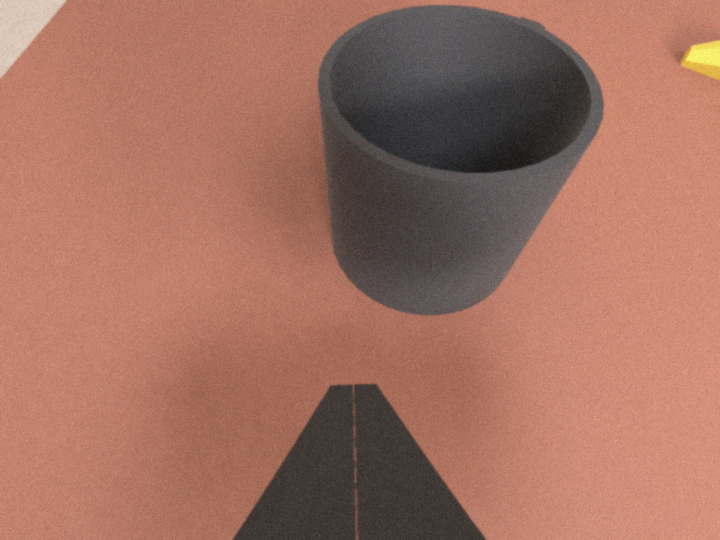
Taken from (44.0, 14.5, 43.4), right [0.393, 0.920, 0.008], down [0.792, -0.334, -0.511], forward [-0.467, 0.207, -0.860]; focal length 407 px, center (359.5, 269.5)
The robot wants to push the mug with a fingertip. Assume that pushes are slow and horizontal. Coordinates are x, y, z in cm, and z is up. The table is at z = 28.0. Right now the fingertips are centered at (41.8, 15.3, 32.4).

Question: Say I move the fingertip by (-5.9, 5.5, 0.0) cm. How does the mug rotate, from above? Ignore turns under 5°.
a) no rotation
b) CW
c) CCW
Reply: a

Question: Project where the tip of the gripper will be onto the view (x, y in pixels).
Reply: (432, 186)
